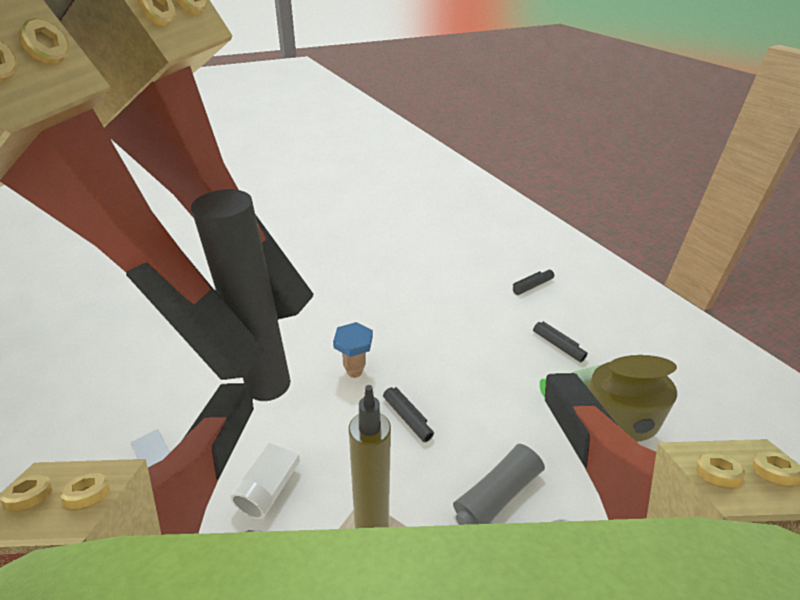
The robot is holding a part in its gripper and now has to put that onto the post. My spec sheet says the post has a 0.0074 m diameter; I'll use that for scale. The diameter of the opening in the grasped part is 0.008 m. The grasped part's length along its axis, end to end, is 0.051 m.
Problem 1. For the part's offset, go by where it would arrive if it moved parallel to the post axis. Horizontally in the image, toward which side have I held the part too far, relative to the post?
The left.
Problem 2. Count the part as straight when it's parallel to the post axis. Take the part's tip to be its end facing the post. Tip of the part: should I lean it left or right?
Left.
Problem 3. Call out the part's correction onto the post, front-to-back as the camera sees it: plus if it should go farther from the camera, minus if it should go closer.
+13 mm
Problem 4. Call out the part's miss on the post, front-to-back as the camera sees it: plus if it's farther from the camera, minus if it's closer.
-13 mm
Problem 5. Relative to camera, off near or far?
Near
